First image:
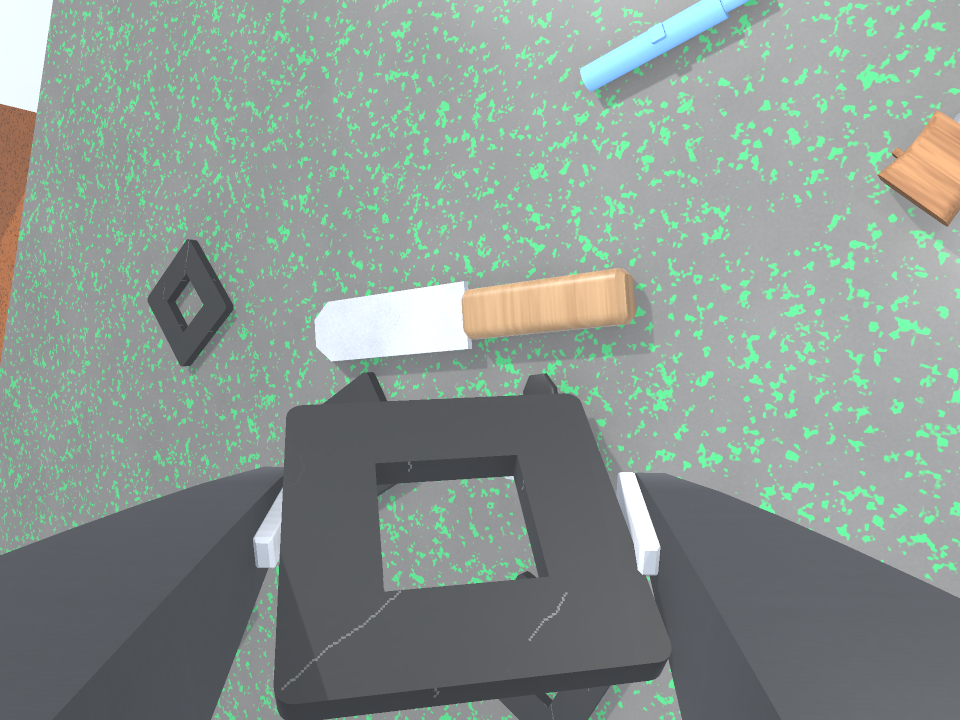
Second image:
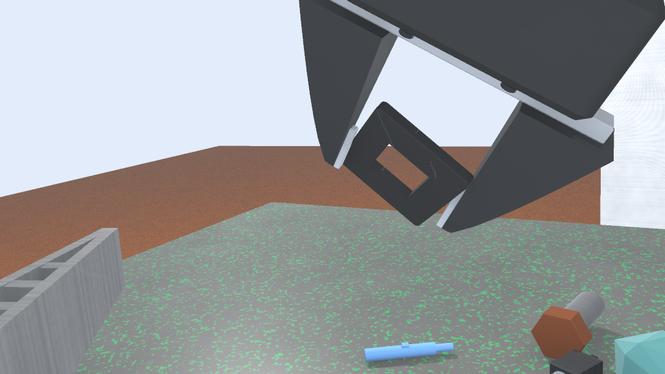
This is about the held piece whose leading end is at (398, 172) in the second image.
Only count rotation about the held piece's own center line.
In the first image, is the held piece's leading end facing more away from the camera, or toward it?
Away
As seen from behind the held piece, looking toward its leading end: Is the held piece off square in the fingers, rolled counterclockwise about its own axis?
Yes
